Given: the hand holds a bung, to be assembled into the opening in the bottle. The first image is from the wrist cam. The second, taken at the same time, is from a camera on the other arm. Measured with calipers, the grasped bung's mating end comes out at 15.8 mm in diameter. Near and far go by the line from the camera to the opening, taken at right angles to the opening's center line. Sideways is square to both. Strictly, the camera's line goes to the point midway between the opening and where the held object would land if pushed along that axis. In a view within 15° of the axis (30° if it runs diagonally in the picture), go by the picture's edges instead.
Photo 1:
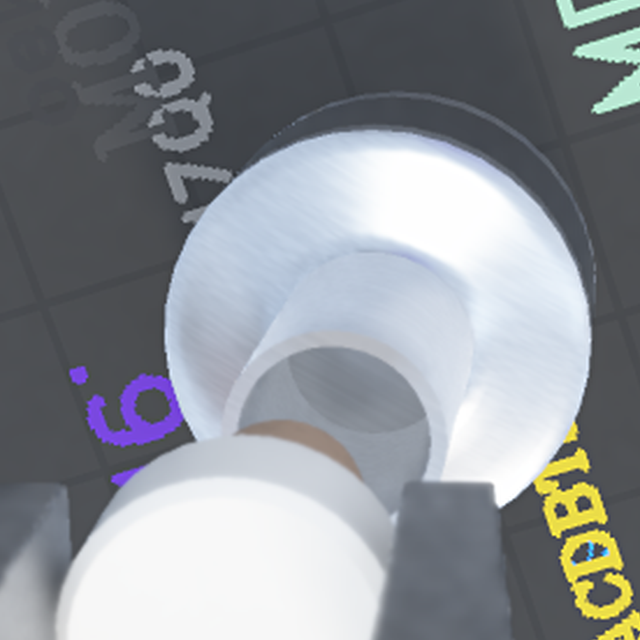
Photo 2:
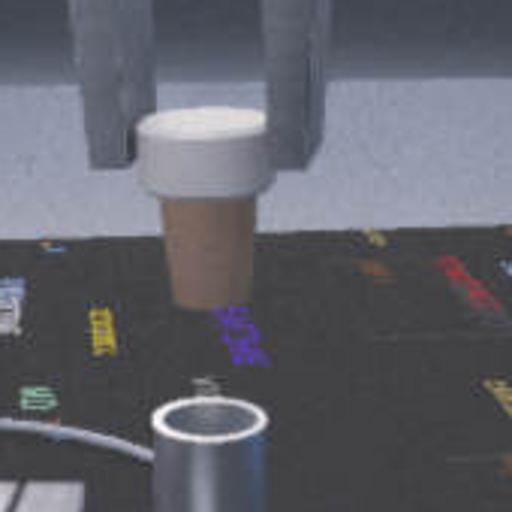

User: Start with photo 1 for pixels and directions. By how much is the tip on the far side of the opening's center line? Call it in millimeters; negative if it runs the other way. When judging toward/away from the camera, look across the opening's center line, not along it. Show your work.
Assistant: Photo 1: tip at [282, 498], opening at [334, 440]
Photo 2: tip at [212, 298], opening at [209, 418]
Let g be the gap along the axis, d the offset away from photo 1's camera, and s the offset to the right in photo 1
s ≈ -1.8 mm
In photo 1 it looks 5.5 mm out along the axis: 0.33 g + 0.95 d + 0.01 s = 5.5
In photo 2 it looks 19.6 mm out along the axis: 0.93 g + 0.3 d + 0.22 s = 19.6
Solving: g = 22.1 mm, d = -1.9 mm
Answer: -1.9
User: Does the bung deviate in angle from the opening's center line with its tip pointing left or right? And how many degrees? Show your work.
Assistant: Tip at [282, 498]
20 mm back along its center line: [246, 594]
If it were straight, that would be at [237, 594]
The difference has a component of 8.1 px right
At about 14.89 px/mm, that's 8.1 / 14.89 = 0.5 mm
Its back end leans asin(0.5 / 20) = 1° that way, so its tip points left
Answer: 1° left
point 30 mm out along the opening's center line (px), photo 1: [280, 564]
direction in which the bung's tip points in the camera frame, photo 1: [-0.01, -0.22, 0.97]
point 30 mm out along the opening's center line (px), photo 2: [209, 247]
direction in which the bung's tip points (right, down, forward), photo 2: [0.02, 0.95, 0.32]
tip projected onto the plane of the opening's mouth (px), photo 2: [212, 424]
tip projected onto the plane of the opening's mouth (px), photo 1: [322, 413]
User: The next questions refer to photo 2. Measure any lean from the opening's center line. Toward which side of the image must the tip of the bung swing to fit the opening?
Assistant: Left
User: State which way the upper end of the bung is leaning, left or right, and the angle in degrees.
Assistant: Left, 2 degrees
